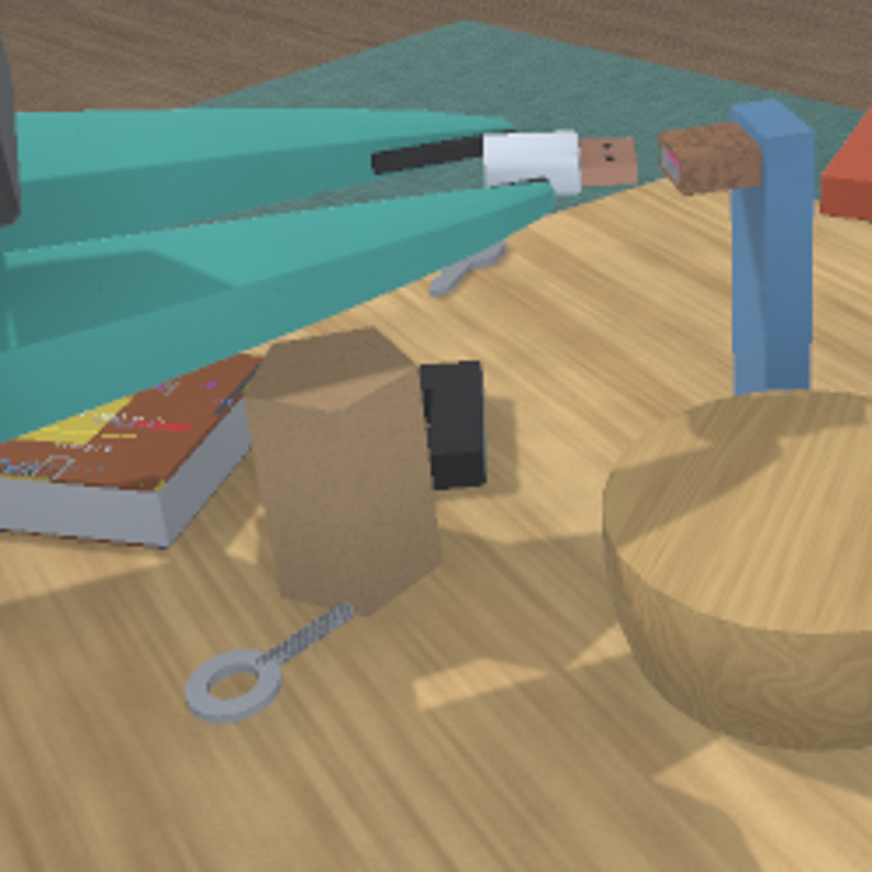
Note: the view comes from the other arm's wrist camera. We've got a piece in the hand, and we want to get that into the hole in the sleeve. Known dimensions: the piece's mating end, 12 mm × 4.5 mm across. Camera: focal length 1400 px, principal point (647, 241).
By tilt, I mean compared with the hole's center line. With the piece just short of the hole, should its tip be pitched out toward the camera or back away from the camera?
Back away from the camera

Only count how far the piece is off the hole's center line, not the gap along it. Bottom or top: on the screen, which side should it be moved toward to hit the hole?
bottom

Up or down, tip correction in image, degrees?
Up 6°
